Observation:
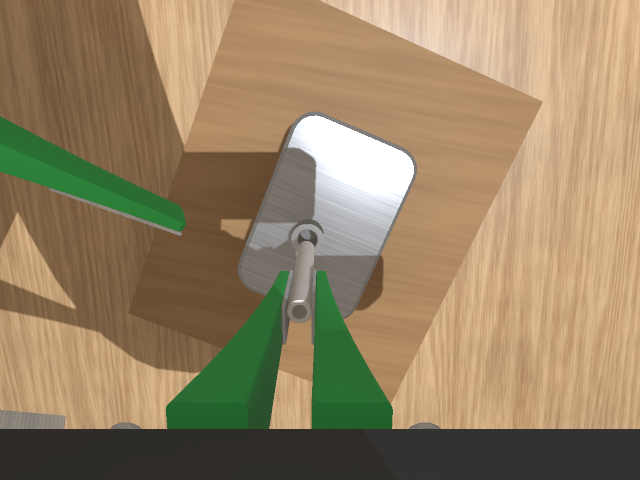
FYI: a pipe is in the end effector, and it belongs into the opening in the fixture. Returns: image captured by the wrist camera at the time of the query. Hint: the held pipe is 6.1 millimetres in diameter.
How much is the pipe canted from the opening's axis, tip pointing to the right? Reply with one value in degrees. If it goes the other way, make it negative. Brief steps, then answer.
Tip at [306, 248]
50 mm back along its center line: [301, 291]
If it were straight, that would be at [301, 291]
The difference has a component of 0.5 px to the right
At about 3.61 px/mm, that's 0.5 / 3.61 = 0.1 mm
Its rear end leans asin(0.1 / 50) = 0° that way
Answer: 0
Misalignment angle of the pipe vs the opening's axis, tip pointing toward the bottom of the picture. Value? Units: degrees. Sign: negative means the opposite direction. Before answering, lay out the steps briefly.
Tip at [306, 248]
50 mm back along its center line: [301, 291]
If it were straight, that would be at [301, 291]
The difference has a component of 0.1 px toward the top of the picture
At about 3.43 px/mm, that's 0.1 / 3.43 = 0.0 mm
Its rear end leans asin(0.0 / 50) = 0° that way
Answer: 0
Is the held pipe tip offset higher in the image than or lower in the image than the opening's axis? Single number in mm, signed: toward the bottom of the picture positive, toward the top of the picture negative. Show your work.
Tip at [306, 248], opening at [307, 239]
Gap along the axis ≈ 15.2 mm
Pushed straight in, it lands at [307, 239]
Its miss has a component of 0.0 px toward the top of the picture
Scale that way ≈ 2.33 px/mm
Offset = 0.0 / 2.33 = 0.0 mm
Answer: 0.0
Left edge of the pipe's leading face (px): [298, 248]
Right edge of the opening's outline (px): [317, 239]
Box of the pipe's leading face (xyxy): [298, 240, 314, 256]
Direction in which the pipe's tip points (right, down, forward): [0.00, -0.22, 0.98]
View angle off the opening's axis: 13°
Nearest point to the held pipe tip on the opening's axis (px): [306, 248]
